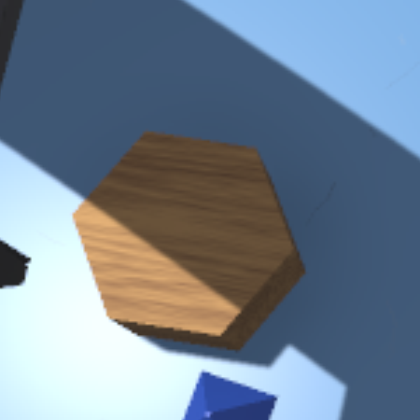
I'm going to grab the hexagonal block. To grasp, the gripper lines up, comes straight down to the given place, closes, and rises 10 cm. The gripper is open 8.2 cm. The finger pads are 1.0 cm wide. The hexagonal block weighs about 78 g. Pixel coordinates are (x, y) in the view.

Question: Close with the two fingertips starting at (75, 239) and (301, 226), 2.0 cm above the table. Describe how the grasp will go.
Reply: It's held firmly, and lifts cleanly.
